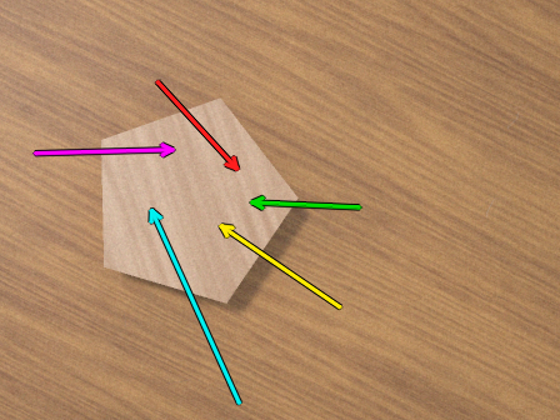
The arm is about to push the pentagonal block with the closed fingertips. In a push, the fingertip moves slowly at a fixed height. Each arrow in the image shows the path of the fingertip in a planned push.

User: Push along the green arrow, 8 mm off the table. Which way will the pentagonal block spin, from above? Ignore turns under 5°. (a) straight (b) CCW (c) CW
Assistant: a
